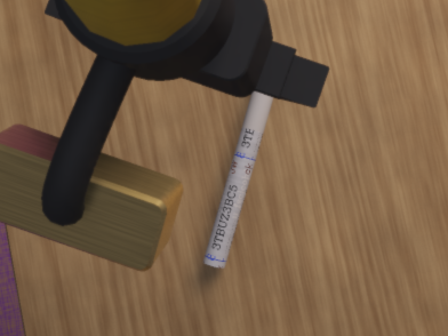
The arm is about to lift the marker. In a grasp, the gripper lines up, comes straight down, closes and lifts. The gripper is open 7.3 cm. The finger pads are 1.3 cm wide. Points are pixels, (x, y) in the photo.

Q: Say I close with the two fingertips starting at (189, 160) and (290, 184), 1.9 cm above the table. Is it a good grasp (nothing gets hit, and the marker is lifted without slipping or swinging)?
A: No.
